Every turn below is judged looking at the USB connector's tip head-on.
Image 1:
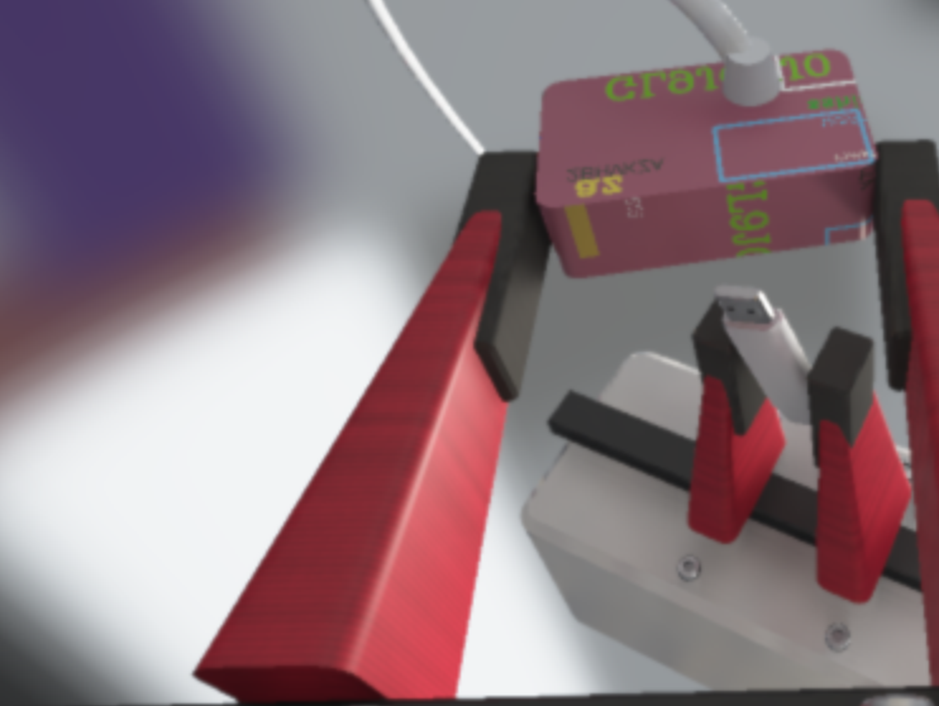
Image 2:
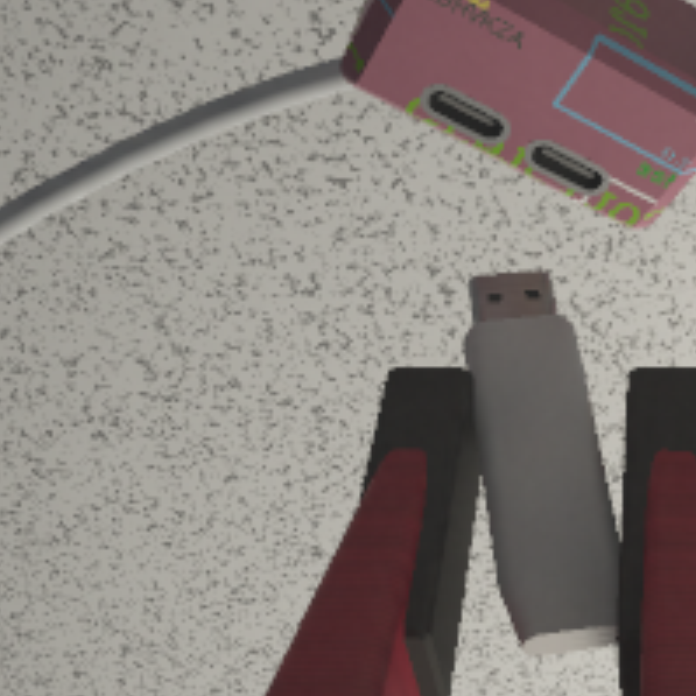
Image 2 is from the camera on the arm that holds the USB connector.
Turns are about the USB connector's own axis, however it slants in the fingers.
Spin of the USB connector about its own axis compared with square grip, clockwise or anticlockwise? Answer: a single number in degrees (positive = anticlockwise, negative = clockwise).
+7
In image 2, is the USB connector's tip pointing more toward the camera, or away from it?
away
